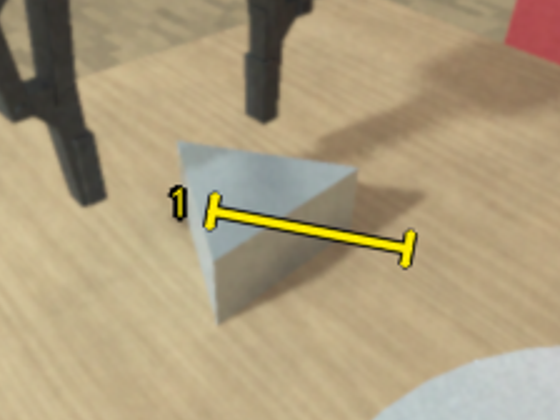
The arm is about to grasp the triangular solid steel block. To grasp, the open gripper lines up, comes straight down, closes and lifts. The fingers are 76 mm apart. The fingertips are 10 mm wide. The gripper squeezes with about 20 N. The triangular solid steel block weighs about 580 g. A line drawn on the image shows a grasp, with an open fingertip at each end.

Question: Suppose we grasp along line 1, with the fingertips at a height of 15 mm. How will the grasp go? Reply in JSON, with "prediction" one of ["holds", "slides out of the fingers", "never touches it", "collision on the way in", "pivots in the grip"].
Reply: {"prediction": "collision on the way in"}
